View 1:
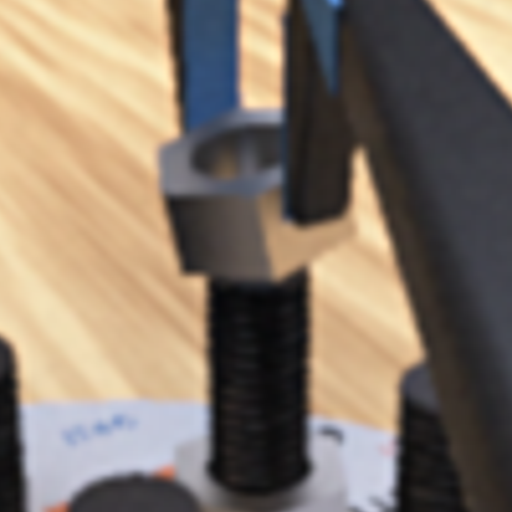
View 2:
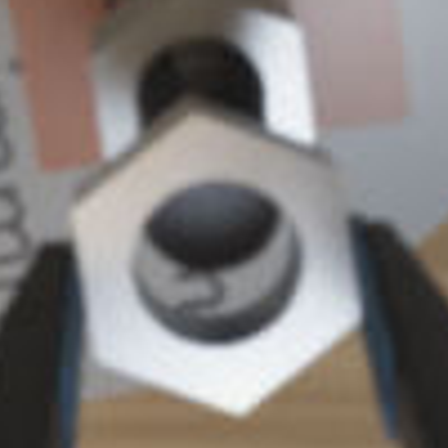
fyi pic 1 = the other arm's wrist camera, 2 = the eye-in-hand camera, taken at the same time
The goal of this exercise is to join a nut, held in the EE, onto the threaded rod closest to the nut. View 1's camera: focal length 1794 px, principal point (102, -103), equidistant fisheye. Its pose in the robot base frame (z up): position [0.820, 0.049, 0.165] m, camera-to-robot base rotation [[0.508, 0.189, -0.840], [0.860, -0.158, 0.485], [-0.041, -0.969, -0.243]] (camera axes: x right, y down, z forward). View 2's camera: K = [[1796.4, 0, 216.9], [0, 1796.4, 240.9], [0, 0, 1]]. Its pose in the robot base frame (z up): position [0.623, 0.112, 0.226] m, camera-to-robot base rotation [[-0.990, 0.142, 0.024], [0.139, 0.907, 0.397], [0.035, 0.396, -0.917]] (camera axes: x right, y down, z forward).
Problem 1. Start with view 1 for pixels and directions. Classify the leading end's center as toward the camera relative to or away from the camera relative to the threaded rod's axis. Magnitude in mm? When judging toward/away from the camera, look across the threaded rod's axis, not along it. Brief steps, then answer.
View 1: leading end at (265, 232), threaded rod at (258, 261)
View 2: leading end at (210, 236), threaded rod at (210, 209)
Let g be the gap along the axis, d the offset away from view 1's camera, and s the offset to the right in view 1
s ≈ 1.1 mm
In view 1 it looks 4.2 mm out along the axis: 0.9 g + 0.44 d = 4.2
In view 2 it looks -0.3 mm across the axis (right is positive): 0.85 d - 0.52 s = -0.3
Solving: g = 4.5 mm, d = 0.3 mm
So: 0.3 mm away

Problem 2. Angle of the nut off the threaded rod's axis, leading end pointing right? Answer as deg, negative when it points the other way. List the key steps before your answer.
Leading end at (265, 232)
10 mm back along its center line: (251, 171)
If it were straight, that would be at (264, 168)
The difference has a component of 13.2 px left
At about 7.06 px/mm, that's 13.2 / 7.06 = 1.9 mm
Its rear end leans asin(1.9 / 10) = 11° that way, so its leading end points right
So: 11

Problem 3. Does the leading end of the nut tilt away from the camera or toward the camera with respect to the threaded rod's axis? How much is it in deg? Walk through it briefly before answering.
If it were straight, the nut would be seen about 65° from end-on
It's seen about 62° from end-on
Its rear end leans 65 - 62 = 3° toward the camera, so its leading end points away from the camera
So: 3 degrees away
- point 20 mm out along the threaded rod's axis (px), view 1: (256, 133)
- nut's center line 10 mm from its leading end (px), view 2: (215, 257)
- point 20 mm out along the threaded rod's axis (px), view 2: (217, 289)
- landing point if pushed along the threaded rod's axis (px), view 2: (208, 219)
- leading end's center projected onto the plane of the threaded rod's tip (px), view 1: (265, 260)
